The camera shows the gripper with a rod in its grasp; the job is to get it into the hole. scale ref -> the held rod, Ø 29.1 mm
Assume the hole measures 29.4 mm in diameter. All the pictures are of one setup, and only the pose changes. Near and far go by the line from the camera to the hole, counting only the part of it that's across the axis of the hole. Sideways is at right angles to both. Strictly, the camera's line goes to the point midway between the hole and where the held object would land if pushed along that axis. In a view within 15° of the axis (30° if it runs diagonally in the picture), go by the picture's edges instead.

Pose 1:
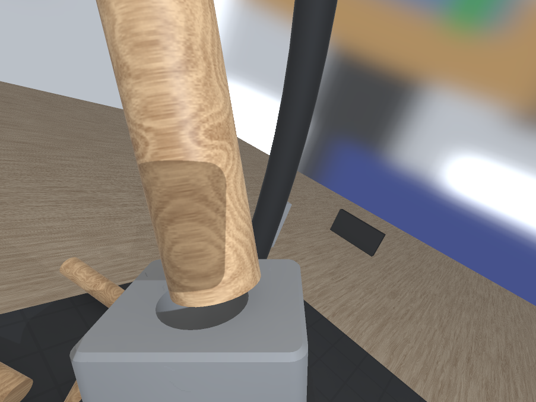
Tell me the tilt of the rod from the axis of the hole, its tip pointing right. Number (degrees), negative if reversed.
6
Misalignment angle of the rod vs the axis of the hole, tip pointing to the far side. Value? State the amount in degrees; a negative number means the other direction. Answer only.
-7
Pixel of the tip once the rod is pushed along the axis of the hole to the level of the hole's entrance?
(217, 297)

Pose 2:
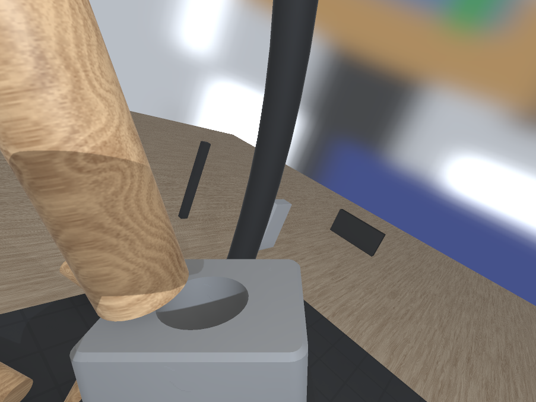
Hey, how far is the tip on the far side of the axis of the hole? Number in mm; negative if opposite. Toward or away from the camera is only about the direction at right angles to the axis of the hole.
9
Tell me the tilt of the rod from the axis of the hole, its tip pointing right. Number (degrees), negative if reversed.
11
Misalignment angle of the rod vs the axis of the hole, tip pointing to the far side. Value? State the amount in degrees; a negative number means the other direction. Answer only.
5
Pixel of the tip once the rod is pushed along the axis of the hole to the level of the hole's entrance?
(145, 297)

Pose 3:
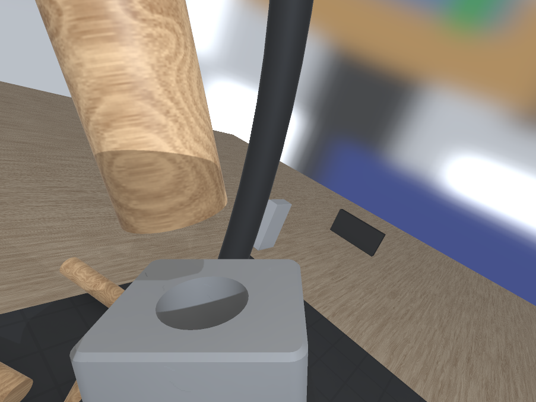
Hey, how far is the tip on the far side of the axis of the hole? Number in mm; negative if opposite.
-2
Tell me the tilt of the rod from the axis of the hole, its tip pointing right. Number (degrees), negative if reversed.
8
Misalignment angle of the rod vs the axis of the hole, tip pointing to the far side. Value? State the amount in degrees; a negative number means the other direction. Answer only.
2
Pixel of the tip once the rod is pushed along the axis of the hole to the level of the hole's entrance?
(187, 306)

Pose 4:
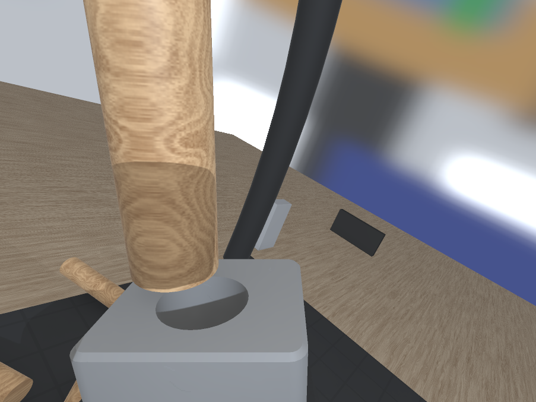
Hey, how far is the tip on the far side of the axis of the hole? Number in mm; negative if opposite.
13
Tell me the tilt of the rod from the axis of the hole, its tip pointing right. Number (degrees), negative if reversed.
-2
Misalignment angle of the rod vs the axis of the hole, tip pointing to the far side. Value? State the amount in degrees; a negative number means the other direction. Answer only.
6
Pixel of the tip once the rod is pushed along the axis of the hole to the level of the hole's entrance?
(178, 283)

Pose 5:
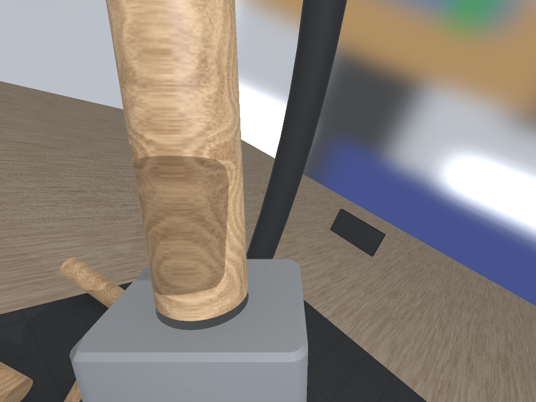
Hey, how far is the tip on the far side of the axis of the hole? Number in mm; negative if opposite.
0
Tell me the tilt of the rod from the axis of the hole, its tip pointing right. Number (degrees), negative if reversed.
0
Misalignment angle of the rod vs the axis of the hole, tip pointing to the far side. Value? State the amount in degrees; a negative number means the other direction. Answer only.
0
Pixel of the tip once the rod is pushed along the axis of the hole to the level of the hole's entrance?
(203, 299)

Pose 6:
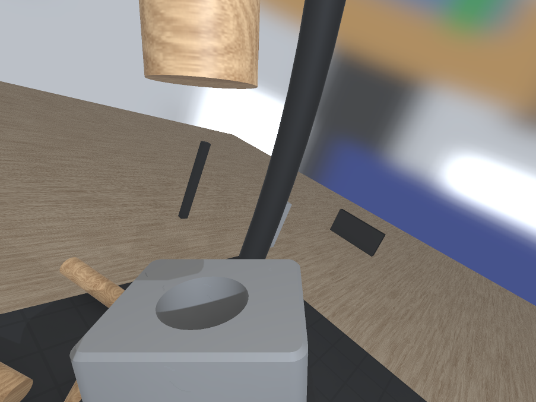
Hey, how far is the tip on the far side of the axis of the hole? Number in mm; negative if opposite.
2
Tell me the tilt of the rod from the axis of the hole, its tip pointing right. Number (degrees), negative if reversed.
-4
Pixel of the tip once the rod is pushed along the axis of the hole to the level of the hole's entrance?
(220, 293)

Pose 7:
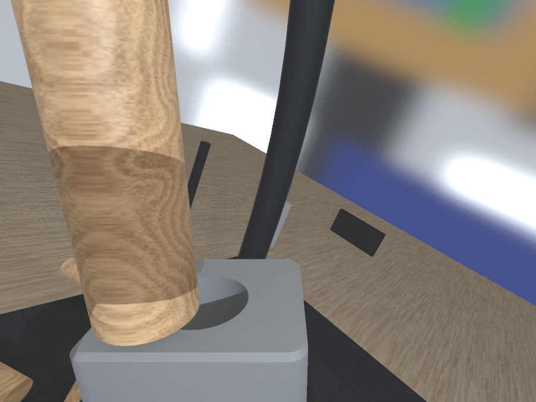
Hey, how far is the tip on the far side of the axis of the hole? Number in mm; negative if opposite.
-3
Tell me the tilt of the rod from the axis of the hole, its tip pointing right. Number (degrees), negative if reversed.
0
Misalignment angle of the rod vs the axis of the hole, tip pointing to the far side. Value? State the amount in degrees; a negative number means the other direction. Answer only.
0
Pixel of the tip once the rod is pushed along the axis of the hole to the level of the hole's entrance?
(150, 316)

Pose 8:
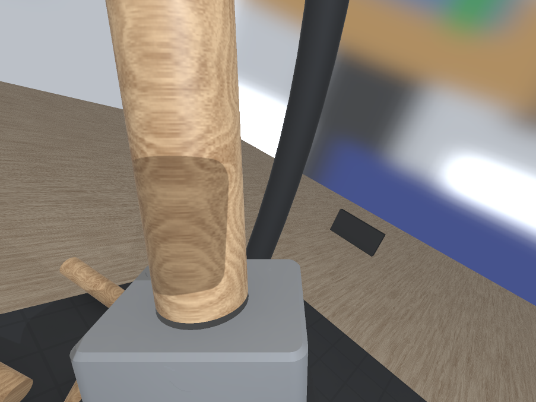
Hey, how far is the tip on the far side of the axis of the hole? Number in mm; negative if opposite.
0
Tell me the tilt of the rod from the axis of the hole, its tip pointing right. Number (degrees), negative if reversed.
0
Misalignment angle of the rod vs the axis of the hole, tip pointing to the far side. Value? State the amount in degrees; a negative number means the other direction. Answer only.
0
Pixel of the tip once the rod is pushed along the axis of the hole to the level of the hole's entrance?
(203, 299)
